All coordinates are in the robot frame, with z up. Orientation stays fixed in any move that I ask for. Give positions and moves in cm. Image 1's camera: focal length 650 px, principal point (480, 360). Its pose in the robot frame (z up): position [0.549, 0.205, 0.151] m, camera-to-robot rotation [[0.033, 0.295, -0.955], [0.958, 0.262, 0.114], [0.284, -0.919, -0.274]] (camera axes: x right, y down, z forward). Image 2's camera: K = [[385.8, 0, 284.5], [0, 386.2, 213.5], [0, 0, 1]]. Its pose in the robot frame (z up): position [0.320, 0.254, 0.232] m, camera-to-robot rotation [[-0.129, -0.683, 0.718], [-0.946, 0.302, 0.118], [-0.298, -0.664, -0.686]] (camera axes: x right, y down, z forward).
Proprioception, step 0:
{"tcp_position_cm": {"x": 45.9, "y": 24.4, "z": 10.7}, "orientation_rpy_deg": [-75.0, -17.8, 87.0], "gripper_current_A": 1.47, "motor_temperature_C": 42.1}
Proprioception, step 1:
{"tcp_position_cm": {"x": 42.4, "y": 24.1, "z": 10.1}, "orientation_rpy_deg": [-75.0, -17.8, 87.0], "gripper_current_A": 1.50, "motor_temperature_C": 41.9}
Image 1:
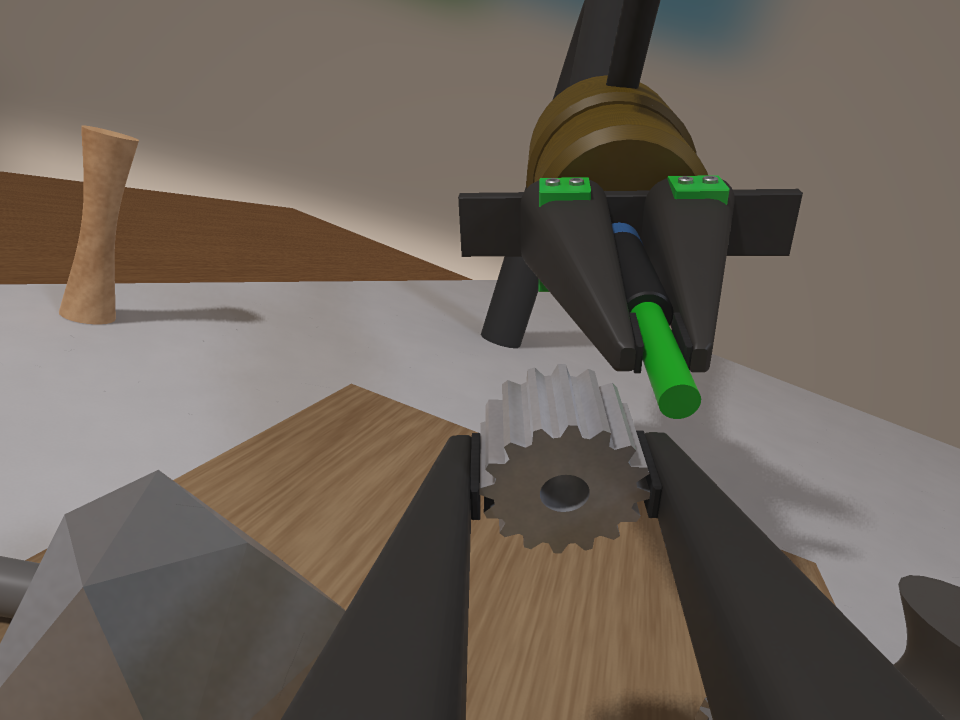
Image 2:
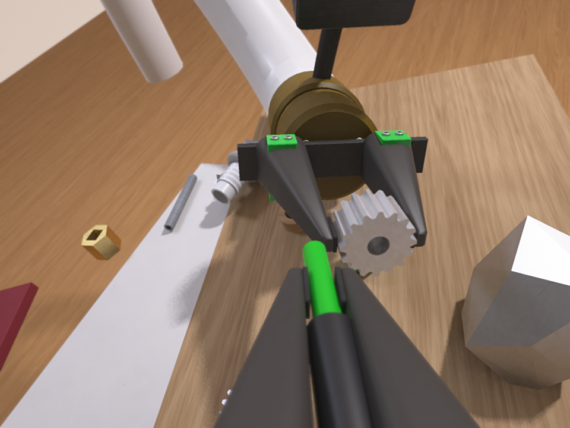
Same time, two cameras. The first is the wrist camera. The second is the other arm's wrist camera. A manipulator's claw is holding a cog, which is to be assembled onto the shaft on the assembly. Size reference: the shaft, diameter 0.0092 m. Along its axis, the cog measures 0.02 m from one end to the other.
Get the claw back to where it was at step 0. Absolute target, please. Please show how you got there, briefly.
Now at {"x": 42.4, "y": 24.1, "z": 10.1}
Move by {"x": 3.5, "y": 0.3, "z": 0.6}
x: 42.4 + 3.5 = 45.9
y: 24.1 + 0.3 = 24.4
z: 10.1 + 0.6 = 10.7
Answer: {"x": 45.9, "y": 24.4, "z": 10.7}

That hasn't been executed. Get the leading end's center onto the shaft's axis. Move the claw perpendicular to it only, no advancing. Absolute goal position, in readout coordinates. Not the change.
{"x": 42.7, "y": 26.6, "z": 11.2}

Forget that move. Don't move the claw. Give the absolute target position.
{"x": 42.4, "y": 24.1, "z": 10.1}

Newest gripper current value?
1.50 A
